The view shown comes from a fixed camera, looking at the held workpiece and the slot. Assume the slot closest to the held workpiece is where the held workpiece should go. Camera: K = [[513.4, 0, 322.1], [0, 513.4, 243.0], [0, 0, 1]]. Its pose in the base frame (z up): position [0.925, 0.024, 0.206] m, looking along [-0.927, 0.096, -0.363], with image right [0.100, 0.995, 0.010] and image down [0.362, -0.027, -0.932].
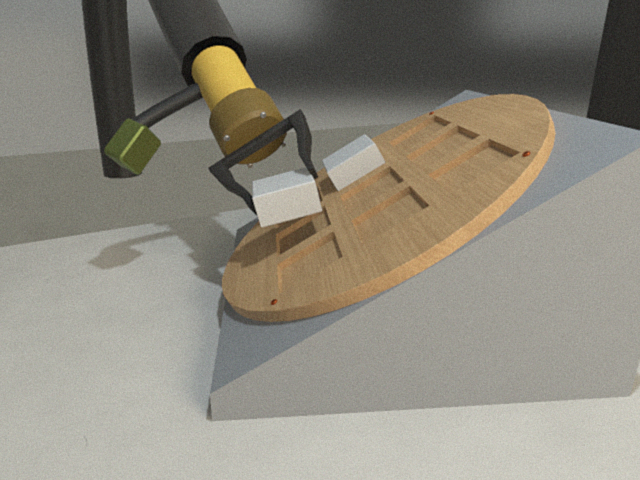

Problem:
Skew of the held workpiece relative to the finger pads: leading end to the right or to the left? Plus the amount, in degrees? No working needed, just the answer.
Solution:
Left, 18 deg
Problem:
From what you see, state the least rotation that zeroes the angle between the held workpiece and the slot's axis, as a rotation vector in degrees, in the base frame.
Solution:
[18, 0, 0]
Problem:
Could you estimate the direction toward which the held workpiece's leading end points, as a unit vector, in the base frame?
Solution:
[-0.01, 0.24, -0.97]
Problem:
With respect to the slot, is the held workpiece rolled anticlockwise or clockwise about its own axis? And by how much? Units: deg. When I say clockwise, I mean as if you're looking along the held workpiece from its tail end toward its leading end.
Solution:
Anticlockwise, 2 deg
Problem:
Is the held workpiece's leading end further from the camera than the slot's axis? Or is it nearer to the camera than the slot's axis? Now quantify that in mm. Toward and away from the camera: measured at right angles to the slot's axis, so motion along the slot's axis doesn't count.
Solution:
Hard to tell from this view: probably between 2 mm nearer and 9 mm further. A closer look or another angle would help.
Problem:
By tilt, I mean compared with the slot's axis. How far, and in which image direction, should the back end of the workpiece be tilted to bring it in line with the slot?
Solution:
17° to the left
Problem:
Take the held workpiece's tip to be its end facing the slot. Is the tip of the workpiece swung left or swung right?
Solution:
It's swung left.
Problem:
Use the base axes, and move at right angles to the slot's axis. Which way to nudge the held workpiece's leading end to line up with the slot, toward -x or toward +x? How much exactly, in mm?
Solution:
Unclear from this view: probably between 5 mm -x and 5 mm +x. I'd look again from closer, or from another side.
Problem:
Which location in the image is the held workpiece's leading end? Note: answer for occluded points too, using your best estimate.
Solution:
(289, 210)
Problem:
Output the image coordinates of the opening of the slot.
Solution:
(301, 229)
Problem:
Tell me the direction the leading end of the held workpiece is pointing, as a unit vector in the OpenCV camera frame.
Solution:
[0.23, 0.90, 0.38]
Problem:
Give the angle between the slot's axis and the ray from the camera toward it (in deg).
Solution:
71 deg
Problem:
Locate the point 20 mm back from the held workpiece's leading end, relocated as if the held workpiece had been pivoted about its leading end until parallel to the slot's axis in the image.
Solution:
(275, 189)
